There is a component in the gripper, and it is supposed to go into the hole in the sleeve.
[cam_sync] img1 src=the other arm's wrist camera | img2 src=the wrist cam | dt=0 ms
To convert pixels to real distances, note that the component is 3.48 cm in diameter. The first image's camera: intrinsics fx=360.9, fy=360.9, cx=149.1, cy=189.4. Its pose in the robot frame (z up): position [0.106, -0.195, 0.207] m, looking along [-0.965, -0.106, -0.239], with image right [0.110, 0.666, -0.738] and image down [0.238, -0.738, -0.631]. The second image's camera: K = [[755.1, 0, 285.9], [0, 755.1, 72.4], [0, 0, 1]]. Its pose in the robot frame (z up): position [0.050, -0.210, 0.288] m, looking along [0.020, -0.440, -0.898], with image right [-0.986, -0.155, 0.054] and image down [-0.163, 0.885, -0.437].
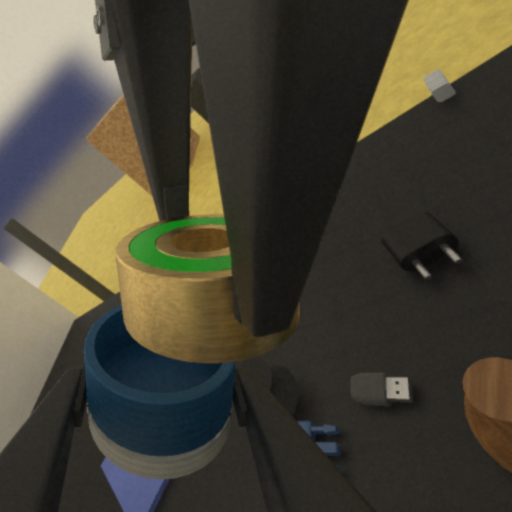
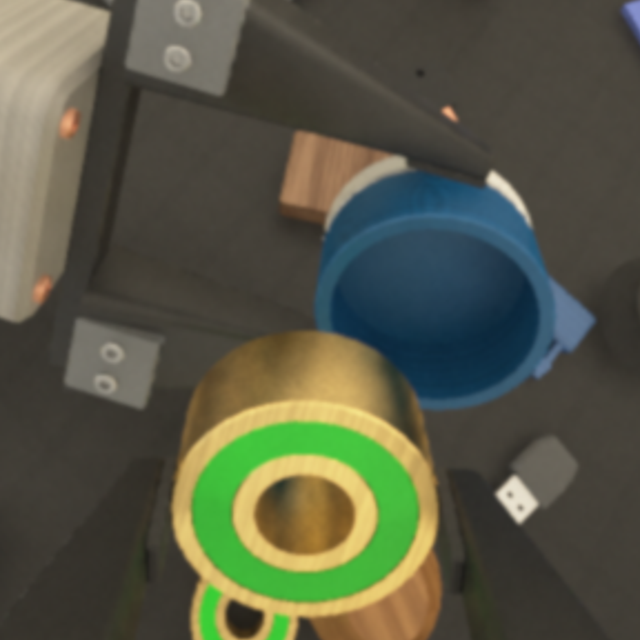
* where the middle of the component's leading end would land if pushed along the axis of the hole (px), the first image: (203, 393)
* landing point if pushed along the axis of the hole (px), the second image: (317, 329)
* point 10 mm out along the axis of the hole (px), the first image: (160, 307)
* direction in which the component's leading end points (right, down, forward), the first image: [0.10, 0.97, 0.21]

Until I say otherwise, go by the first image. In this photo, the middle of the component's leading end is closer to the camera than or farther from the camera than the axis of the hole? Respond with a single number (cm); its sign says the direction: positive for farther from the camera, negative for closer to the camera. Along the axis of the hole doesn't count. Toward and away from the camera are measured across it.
-1.68

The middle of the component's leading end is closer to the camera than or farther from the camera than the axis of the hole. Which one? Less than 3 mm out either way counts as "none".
closer
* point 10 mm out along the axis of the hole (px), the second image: (436, 359)
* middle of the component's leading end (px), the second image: (304, 432)
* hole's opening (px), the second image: (432, 318)
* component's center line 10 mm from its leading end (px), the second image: (304, 487)
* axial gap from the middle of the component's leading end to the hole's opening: 2.27 cm

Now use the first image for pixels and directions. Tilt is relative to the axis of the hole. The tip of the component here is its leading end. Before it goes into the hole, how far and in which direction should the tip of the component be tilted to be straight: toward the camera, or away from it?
4° away from the camera

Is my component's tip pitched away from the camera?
No.

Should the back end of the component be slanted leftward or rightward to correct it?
It should be slanted rightward.

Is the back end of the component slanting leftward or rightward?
It slants leftward.
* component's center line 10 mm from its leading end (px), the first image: (204, 260)
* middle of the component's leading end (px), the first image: (207, 305)
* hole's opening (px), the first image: (159, 339)

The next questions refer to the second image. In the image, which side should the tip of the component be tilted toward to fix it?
Right

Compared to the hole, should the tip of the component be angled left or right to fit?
Right.
